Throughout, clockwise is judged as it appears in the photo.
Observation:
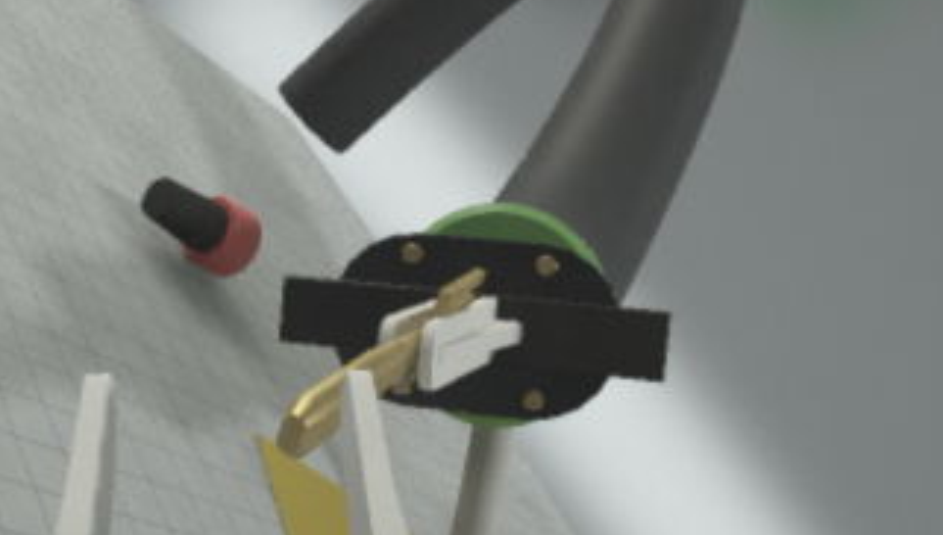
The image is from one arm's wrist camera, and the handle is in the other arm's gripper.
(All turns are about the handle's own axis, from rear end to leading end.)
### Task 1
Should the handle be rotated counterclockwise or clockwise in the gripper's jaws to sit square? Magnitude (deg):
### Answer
counterclockwise, 21 degrees
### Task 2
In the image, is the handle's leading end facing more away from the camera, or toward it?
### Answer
toward
